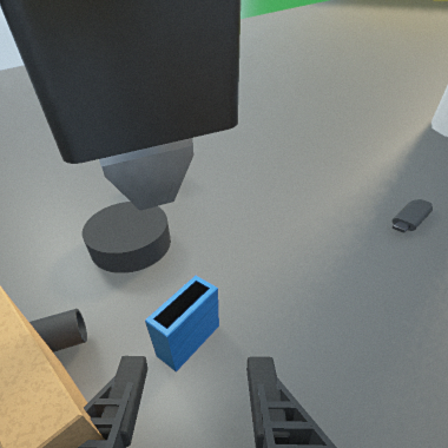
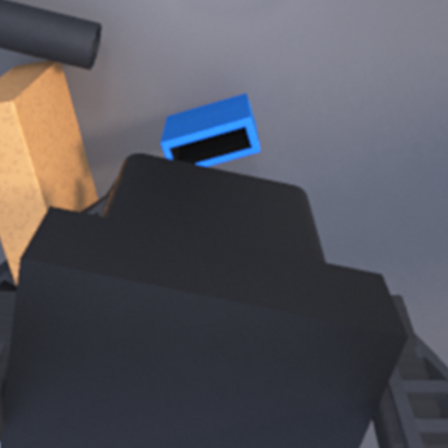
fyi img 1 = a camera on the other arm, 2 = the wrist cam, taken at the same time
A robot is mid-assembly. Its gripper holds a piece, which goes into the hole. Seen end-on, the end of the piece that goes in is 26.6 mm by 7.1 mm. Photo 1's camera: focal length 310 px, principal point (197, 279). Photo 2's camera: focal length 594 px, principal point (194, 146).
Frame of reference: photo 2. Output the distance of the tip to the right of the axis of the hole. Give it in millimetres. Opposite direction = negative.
-1.4
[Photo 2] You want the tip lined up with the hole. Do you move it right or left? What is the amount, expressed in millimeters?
right, 1.4 mm
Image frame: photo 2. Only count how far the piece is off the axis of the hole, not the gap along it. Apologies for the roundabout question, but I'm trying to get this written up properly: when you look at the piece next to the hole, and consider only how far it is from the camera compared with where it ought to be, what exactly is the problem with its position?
It's too close to the camera
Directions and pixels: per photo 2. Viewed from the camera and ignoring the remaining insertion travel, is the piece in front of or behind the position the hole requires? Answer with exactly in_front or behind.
in_front
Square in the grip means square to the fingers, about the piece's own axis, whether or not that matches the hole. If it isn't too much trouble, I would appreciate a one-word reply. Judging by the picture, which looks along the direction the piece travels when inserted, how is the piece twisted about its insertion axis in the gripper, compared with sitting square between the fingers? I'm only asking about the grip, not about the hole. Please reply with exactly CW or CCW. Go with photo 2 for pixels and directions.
CW
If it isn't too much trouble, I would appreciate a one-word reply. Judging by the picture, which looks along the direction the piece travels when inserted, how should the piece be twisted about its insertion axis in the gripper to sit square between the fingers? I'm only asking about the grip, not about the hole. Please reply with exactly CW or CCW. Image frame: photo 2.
CCW
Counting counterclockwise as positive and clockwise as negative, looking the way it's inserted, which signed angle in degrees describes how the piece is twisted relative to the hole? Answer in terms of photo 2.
-30°
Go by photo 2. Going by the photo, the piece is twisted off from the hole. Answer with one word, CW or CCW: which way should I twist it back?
CCW
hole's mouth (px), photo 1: (182, 303)
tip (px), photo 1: (156, 203)
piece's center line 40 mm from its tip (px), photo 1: (127, 58)
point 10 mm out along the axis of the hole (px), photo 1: (179, 287)
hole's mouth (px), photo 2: (210, 147)
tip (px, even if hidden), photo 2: (203, 193)
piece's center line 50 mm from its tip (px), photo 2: (195, 310)
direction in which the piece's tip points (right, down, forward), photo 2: [0.05, -0.38, 0.92]
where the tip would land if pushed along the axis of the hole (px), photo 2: (206, 133)
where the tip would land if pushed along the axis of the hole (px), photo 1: (173, 296)
